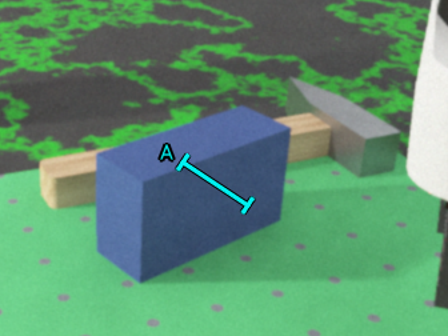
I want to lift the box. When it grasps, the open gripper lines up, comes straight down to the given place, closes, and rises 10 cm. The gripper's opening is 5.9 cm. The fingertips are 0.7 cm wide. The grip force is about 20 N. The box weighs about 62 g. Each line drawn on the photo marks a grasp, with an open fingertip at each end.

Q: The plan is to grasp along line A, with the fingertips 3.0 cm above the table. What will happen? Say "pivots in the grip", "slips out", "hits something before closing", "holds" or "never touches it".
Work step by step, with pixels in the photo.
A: Open fingertips: (182, 162) and (247, 205)
Way in: clear.
The fingers overlap it by 3.0 cm from their tips.
Width at the pads: 3.9 cm
Once gripped, the pads press on it about 5° from head-on.
Weight: about 62 g
Center of mass: (194, 189), 1.4 cm horizontally from the middle of where it's gripped
The pads can hold that.
Answer: holds
